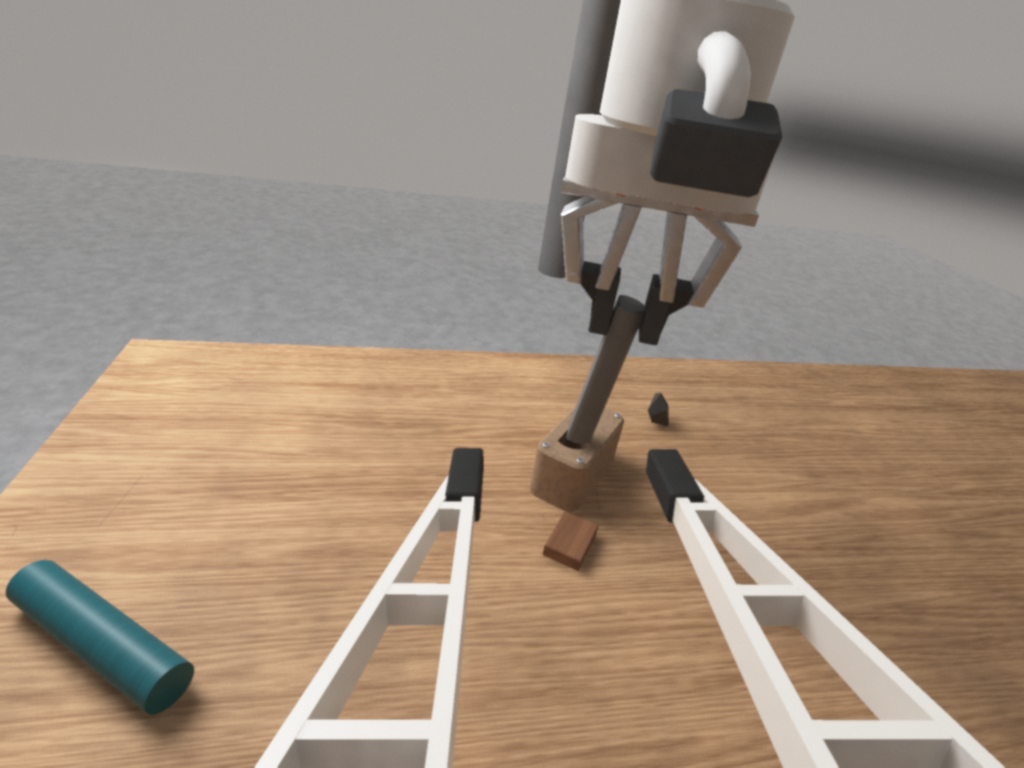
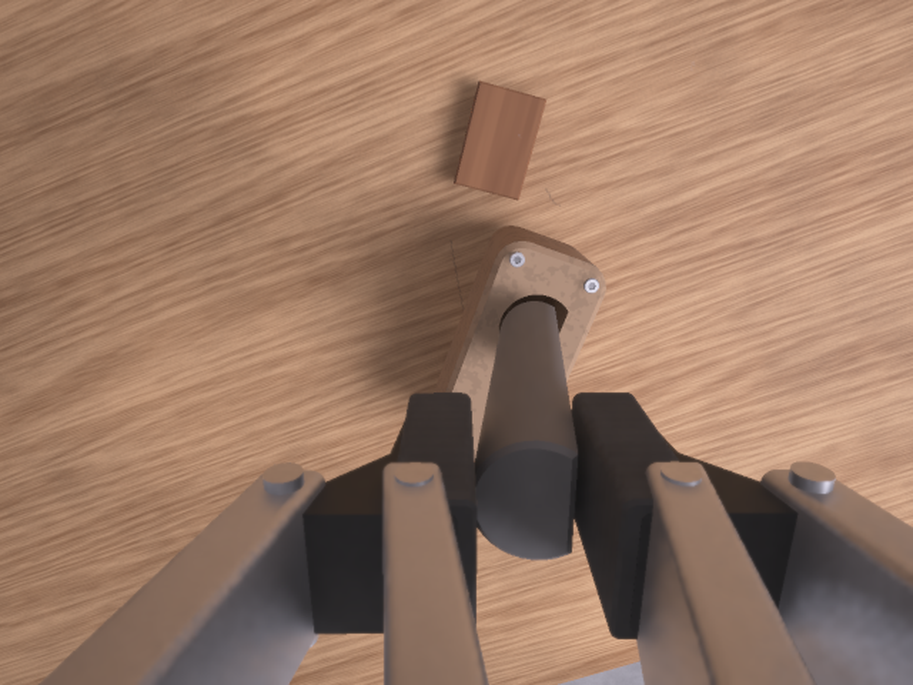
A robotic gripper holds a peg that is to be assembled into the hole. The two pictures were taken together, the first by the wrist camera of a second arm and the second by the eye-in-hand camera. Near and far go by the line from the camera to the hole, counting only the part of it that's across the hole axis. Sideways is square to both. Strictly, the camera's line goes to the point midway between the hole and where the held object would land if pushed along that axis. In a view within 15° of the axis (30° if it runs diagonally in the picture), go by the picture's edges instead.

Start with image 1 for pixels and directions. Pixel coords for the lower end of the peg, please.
(576,434)
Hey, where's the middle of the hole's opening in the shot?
(573,438)
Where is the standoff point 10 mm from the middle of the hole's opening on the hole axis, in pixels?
(576,424)
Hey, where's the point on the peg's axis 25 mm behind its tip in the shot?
(589,401)
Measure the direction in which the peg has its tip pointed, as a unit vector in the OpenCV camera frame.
[-0.24, 0.80, 0.55]
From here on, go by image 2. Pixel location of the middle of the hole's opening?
(535,331)
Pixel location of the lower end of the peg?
(534,333)
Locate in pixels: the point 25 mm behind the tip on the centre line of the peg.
(534,360)
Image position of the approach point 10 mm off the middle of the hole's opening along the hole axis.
(540,341)
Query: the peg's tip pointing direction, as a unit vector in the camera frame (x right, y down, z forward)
[0.12, -0.28, 0.95]
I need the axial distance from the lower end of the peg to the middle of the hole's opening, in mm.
3.7 mm
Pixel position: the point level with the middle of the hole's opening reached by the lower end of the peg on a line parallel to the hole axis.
(532,329)
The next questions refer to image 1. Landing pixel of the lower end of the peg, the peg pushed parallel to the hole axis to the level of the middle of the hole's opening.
(575,439)
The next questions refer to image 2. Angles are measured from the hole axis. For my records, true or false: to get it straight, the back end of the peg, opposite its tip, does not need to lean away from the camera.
False
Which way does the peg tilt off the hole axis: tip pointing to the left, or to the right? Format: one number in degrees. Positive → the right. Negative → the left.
+5.6
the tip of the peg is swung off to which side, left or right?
right
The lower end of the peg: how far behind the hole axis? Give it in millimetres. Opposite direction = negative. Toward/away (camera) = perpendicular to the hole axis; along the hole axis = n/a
-0.8
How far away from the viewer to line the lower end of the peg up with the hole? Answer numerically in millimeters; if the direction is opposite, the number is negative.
+0.8
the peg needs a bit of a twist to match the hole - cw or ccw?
cw
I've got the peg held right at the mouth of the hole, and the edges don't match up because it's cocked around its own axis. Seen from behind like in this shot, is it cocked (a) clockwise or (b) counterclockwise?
b
